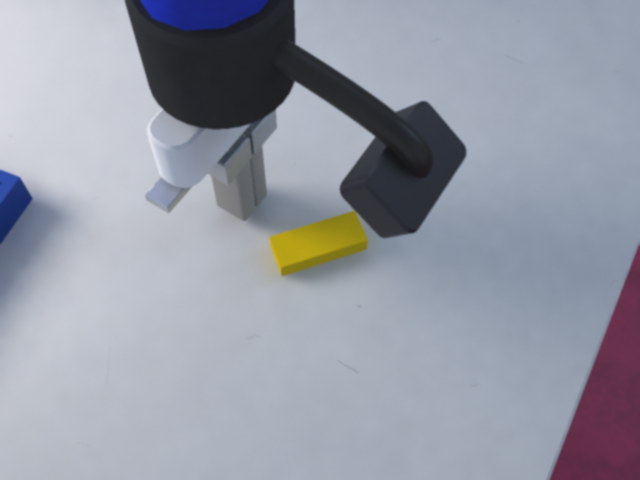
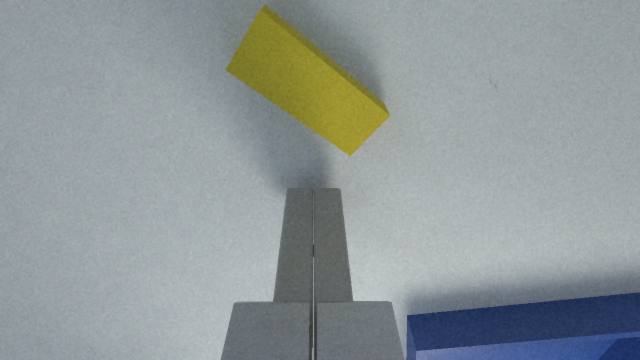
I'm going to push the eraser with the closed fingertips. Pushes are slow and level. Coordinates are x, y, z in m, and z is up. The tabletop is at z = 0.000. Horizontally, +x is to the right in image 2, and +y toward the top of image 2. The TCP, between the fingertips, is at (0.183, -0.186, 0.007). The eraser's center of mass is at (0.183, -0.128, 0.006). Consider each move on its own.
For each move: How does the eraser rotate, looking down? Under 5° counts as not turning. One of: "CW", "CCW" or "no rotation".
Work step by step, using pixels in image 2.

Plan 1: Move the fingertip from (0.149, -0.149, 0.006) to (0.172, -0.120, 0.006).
Center of mass: (312, 88)
Path: (232, 138) to (282, 64)
Looking along the push, its line passes 0.013 m left of the center of mass.
Pushing on the left turns it clockwise.
Answer: CW

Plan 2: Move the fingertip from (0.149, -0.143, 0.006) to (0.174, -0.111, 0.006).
Center of mass: (312, 88)
Path: (229, 125) to (286, 38)
Looking along the push, its line passes 0.017 m left of the center of mass.
Pushing on the left turns it clockwise.
Answer: CW

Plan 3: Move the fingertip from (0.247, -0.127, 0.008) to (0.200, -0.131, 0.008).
Center of mass: (312, 88)
Path: (487, 87) to (358, 97)
Looking along the push, its line passes 0.004 m left of the center of mass.
The fingertip meets that side 48° from head-on, so it slides along it, and the force ends up left of the center of mass.
That turns it clockwise.
Answer: CW
